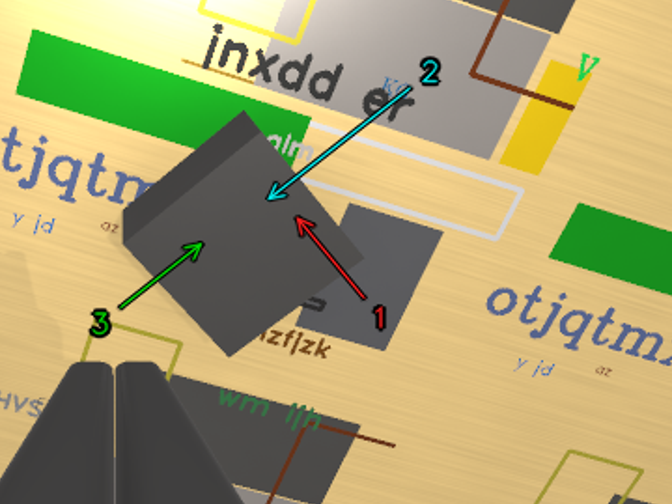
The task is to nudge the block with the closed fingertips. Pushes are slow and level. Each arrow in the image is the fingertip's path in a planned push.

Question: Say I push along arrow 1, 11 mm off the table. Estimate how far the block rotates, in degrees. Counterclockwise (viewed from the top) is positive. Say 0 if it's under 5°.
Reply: 22
